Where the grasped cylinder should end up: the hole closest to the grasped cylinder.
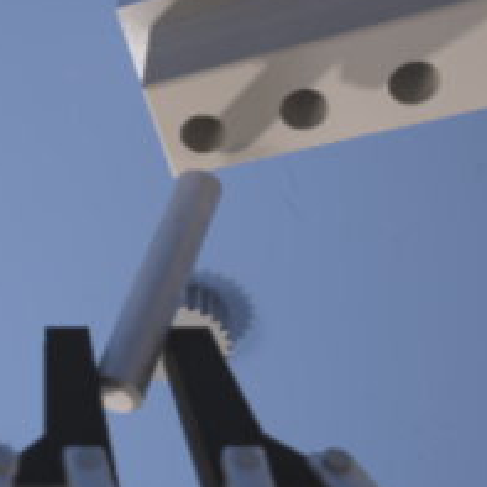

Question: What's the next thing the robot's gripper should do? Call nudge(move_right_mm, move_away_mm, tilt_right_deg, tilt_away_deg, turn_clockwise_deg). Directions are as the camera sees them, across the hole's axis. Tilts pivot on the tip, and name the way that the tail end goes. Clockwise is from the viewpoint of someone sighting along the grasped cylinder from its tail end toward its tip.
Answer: nudge(0.1, -7.0, 14, -10, 0)
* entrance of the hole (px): [202, 134]
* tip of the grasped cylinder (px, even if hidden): [201, 182]
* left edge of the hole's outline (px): [179, 134]
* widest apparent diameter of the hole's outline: 46 px
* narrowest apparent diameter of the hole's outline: 39 px
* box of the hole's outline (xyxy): [179, 114, 226, 153]
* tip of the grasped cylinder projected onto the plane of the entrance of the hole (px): [201, 158]
